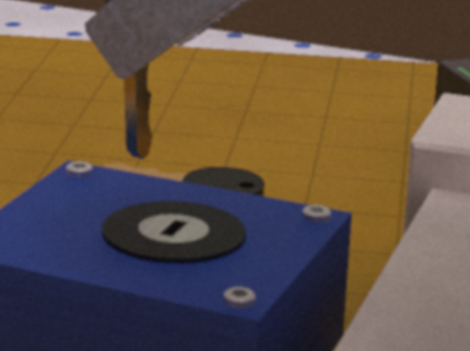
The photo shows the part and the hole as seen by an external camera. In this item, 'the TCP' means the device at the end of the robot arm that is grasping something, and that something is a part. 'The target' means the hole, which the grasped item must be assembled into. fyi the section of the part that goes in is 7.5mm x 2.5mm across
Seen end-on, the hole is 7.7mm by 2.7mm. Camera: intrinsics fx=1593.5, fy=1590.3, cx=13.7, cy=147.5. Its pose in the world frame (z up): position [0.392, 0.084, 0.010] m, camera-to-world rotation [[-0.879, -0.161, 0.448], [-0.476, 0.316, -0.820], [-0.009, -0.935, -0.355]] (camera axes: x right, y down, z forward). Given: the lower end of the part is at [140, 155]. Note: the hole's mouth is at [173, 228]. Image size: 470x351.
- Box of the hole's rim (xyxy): [159, 220, 187, 236]
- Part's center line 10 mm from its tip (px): [139, 110]
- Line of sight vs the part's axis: 62°
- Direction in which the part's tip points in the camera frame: [0.06, 0.88, 0.47]
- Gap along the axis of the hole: 9.2 mm
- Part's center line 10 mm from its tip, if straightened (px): [141, 108]
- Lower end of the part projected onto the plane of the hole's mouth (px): [139, 197]
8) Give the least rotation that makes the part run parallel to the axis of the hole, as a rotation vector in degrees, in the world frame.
[8, 1, 0]
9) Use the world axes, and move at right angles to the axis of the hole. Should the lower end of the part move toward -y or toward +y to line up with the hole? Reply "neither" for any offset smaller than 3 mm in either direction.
+y
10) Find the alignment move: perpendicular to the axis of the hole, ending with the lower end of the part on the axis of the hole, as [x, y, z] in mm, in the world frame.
[-12.1, 11.0, 0.0]
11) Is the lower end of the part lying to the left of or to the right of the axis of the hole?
Left
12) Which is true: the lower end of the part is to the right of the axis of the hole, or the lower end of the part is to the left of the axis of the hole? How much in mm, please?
Left, 6.8 mm
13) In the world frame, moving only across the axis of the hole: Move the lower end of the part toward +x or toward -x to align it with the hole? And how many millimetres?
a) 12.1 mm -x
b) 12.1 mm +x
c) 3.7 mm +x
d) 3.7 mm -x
a
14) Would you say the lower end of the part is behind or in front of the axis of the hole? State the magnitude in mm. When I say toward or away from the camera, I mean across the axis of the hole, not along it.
Behind, 14.9 mm
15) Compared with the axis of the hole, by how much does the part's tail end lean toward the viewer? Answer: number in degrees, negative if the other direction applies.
7
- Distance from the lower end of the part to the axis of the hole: 16.4 mm
